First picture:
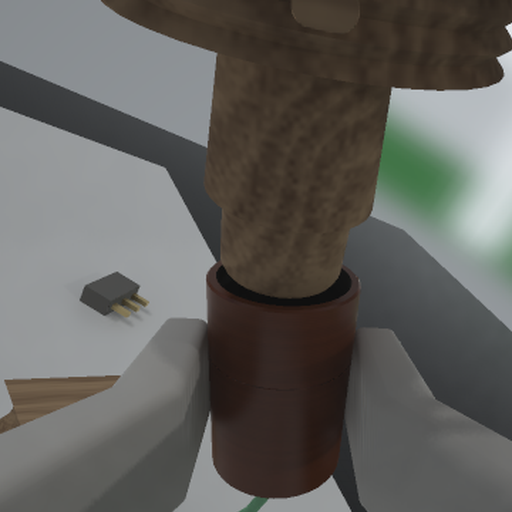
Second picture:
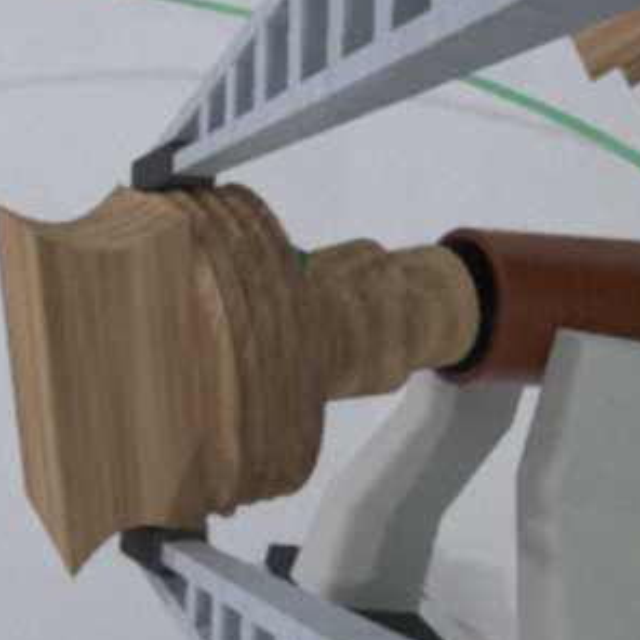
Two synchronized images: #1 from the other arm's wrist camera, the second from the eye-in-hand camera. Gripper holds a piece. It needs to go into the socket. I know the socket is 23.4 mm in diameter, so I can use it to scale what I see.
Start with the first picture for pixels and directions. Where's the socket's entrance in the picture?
(285, 276)

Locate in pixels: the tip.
(281, 263)

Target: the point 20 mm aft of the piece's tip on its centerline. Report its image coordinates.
(296, 149)

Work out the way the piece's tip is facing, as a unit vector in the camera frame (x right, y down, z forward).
[-0.18, 0.74, 0.64]

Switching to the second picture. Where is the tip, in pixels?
(441, 303)

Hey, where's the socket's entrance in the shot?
(455, 305)

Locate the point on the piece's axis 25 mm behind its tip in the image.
(310, 328)

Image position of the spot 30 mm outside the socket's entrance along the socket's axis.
(292, 298)

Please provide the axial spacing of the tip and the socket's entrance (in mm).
2

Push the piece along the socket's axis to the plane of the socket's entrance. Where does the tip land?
(452, 303)

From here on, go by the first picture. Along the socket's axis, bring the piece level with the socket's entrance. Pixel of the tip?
(280, 275)

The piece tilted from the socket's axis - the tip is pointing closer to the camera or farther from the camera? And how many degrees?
11.1° farther

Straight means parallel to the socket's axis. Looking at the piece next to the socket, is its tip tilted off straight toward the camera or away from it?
Its tip is tilted off away from the camera.

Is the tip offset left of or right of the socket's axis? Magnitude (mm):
1 mm left

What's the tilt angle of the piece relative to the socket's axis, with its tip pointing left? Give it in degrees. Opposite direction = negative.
4.2

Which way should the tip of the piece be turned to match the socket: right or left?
Right
